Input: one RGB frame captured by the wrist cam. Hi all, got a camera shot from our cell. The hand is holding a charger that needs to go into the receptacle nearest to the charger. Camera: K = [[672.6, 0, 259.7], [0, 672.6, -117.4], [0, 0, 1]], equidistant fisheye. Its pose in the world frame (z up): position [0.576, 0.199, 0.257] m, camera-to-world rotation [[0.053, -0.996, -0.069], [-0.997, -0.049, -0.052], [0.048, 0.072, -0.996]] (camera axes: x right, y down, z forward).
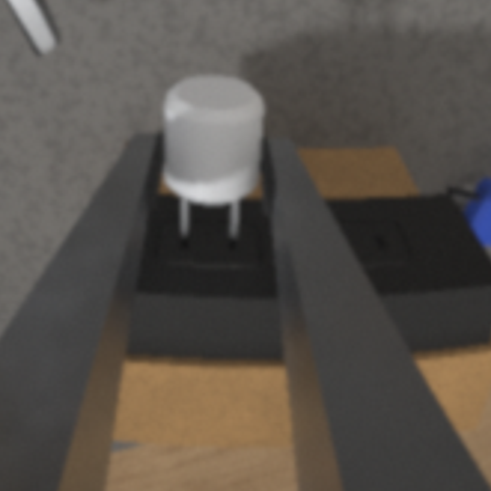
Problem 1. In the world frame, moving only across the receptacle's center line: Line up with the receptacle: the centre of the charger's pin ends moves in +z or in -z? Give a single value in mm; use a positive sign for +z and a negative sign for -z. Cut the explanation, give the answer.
0
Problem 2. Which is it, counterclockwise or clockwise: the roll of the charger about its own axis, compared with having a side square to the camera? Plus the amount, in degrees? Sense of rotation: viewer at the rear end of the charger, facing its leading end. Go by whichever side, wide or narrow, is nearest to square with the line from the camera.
0 degrees
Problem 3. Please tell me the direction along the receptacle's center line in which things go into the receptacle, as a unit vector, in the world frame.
[-1.00, 0.00, 0.00]
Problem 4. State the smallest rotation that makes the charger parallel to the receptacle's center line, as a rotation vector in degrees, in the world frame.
[0, 0, 0]
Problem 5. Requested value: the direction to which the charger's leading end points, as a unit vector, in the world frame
[-1.00, 0.01, 0.00]
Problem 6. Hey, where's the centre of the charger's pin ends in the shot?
(209,232)
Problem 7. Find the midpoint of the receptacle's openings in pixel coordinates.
(208,242)
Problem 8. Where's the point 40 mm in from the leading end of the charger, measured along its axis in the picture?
(214,97)
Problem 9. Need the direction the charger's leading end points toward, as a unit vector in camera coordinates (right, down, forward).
[-0.06, 1.00, 0.07]
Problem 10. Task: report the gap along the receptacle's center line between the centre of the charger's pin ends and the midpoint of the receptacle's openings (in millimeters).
3 mm
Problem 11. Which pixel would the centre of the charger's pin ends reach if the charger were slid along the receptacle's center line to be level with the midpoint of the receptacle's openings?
(208,242)
